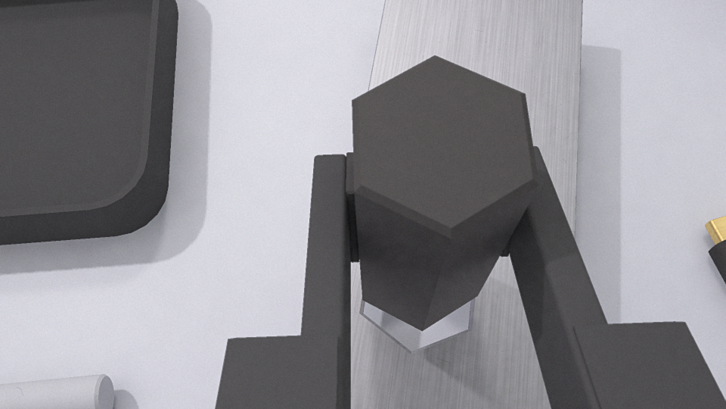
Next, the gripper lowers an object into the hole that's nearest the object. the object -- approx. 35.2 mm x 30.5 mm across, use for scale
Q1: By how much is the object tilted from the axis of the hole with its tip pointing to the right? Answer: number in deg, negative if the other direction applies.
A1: -1
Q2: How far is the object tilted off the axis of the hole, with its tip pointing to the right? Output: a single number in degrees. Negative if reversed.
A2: -1
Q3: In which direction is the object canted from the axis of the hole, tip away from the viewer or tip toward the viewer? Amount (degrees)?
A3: Away, 1°
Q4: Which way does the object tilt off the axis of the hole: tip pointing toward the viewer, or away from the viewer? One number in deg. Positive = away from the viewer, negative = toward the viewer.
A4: 1
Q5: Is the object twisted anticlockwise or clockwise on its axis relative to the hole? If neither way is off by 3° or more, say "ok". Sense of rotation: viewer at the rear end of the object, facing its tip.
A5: Anticlockwise
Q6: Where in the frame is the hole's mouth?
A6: [419, 290]
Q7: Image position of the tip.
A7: [417, 267]
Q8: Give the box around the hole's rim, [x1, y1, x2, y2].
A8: [363, 236, 474, 347]
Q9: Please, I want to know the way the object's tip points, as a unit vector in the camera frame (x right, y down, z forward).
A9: [0.02, 0.39, 0.92]
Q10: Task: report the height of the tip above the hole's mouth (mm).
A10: 20.9 mm
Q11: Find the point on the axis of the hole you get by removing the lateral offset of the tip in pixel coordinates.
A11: [423, 267]
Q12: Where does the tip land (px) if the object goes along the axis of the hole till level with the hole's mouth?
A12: [414, 290]
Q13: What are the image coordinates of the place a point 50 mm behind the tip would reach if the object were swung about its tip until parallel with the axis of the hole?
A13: [429, 186]
